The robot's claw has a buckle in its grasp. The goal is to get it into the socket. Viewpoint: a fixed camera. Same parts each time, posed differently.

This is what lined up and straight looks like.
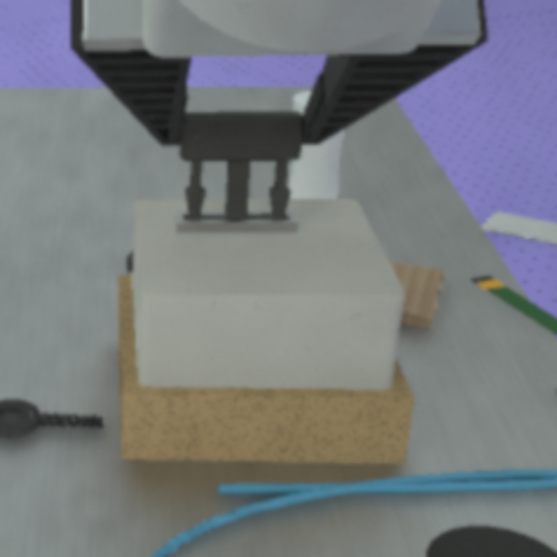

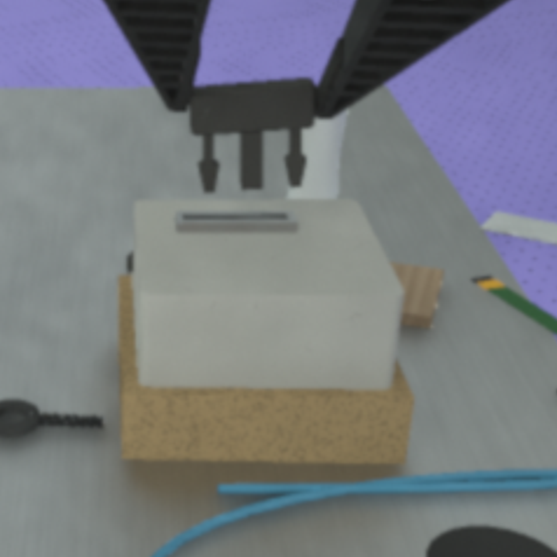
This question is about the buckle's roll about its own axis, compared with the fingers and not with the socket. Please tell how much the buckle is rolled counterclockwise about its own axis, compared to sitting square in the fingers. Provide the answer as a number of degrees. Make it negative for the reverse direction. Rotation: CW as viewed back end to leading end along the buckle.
0
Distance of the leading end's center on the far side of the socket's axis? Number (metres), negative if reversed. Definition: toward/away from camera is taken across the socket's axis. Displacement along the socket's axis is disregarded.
-0.0017
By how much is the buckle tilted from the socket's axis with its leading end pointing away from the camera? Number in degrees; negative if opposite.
+5
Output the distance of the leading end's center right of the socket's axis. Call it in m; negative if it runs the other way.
+0.0045
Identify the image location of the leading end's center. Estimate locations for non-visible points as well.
(251, 187)
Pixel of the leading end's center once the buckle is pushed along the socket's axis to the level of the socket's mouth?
(249, 219)
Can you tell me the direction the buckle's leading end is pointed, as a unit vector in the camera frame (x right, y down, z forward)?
[0.12, 0.86, 0.50]

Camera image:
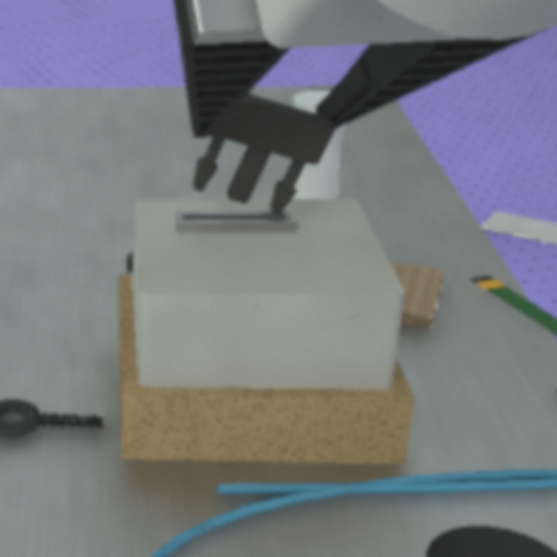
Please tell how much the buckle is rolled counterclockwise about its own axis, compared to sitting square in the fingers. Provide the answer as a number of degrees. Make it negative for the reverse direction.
-16
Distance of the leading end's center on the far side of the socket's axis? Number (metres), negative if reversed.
+0.0030
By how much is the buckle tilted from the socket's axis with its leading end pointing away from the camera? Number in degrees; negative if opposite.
+5
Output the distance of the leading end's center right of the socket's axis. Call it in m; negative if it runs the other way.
-0.0002
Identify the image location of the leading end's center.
(236, 198)
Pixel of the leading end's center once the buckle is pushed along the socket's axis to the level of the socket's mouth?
(235, 213)
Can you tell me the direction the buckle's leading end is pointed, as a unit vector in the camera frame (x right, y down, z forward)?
[-0.26, 0.79, 0.56]

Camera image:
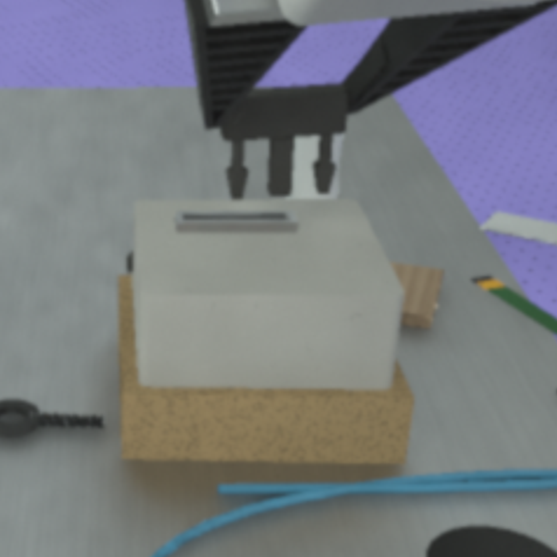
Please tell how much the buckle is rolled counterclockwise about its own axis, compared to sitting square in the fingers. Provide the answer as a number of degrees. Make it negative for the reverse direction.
-13
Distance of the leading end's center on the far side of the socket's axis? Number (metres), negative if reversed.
-0.0047
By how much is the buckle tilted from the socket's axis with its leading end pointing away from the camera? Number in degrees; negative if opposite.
+4
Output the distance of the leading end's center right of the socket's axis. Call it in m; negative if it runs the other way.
+0.0132
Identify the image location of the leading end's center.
(279, 193)
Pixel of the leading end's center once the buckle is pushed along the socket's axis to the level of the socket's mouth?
(276, 224)
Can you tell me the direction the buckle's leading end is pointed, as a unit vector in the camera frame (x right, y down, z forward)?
[0.08, 0.87, 0.49]
